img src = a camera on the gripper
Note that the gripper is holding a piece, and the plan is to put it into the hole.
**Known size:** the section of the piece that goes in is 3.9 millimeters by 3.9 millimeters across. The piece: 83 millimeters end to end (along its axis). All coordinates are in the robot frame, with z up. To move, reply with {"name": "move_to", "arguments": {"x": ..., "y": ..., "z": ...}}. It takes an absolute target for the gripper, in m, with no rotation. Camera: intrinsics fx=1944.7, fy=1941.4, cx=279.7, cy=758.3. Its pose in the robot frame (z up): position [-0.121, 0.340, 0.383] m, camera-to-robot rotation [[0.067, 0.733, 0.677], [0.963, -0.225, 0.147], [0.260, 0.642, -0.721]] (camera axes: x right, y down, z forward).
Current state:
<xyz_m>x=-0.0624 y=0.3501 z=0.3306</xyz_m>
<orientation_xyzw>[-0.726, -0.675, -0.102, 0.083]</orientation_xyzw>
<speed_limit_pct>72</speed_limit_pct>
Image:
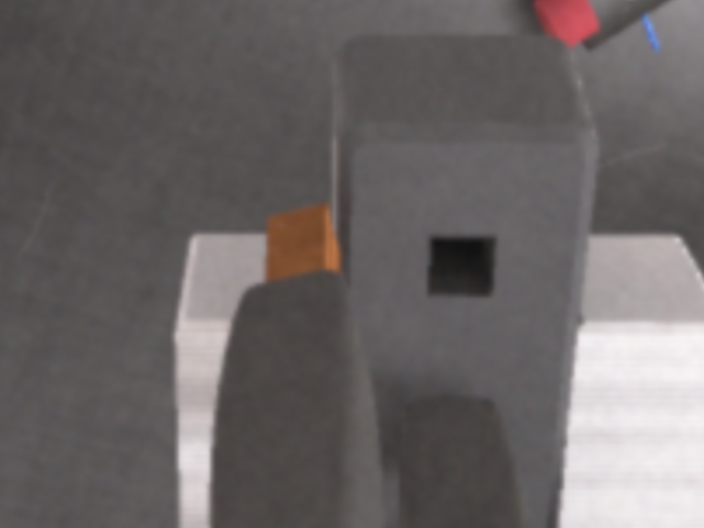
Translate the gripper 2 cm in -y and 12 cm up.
{"name": "move_to", "arguments": {"x": -0.0624, "y": 0.3301, "z": 0.4506}}
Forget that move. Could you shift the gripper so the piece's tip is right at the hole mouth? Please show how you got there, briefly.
Now at x=-0.0624 y=0.3501 z=0.3306
Move by x=0.0030 y=0.0099 z=0.0025
x: -0.0624 + 0.0030 = -0.0594
y: 0.3501 + 0.0099 = 0.3600
z: 0.3306 + 0.0025 = 0.3331
Answer: {"name": "move_to", "arguments": {"x": -0.0594, "y": 0.3600, "z": 0.3331}}
